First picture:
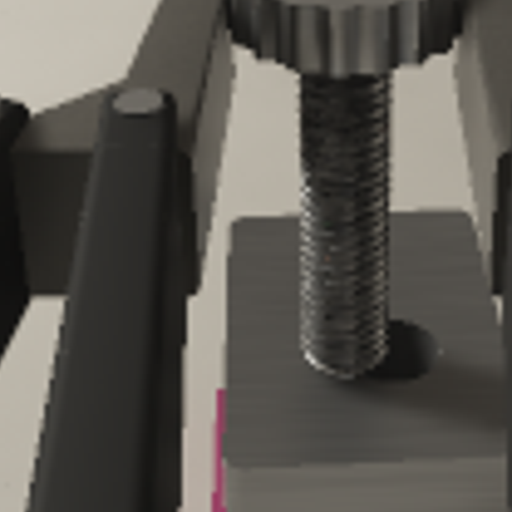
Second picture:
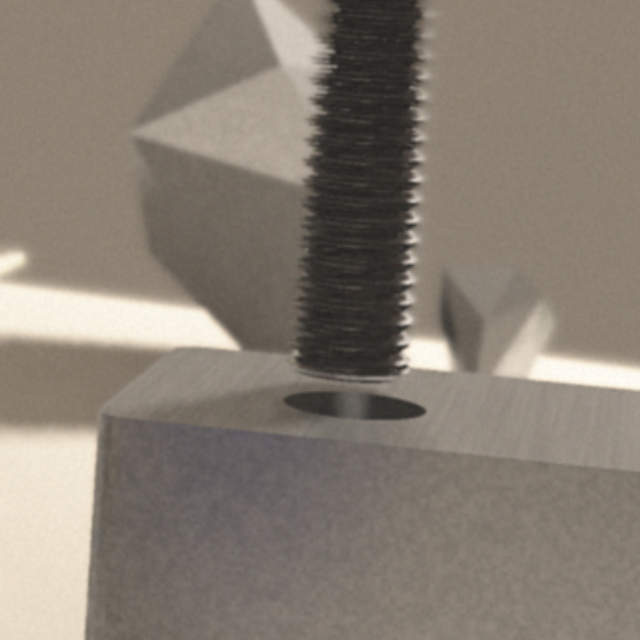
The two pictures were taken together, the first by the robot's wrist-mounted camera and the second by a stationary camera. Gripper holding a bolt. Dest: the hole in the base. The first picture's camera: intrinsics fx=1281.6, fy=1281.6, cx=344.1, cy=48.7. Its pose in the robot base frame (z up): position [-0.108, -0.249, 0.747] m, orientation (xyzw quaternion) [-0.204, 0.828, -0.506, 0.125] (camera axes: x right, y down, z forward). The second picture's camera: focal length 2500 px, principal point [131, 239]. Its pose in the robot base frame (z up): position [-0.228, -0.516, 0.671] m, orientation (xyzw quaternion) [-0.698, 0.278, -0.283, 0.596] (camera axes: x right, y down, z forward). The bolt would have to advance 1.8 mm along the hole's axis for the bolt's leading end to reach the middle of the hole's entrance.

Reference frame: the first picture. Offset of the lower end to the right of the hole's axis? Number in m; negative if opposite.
-0.0066

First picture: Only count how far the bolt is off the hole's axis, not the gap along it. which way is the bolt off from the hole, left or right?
left

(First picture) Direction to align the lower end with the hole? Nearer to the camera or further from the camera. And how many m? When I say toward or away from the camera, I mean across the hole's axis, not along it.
0.0022 m further

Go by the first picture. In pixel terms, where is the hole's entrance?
[392, 350]

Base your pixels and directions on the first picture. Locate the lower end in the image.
[345, 349]

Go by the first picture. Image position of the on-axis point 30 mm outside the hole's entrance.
[396, 169]

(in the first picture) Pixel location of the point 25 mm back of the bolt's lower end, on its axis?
[345, 198]

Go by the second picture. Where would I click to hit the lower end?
[348, 371]

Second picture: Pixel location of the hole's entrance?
[354, 405]

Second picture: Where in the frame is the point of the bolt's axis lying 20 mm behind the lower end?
[364, 162]

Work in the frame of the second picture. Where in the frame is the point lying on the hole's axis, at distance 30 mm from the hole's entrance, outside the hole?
[379, 80]

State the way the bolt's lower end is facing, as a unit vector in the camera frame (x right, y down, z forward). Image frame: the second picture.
[-0.06, 0.99, 0.13]

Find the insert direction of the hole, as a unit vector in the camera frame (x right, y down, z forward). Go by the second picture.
[-0.06, 0.99, 0.13]

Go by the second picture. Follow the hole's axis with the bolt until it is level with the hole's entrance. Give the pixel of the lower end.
[347, 391]

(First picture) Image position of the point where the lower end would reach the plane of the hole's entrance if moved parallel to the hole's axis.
[345, 359]
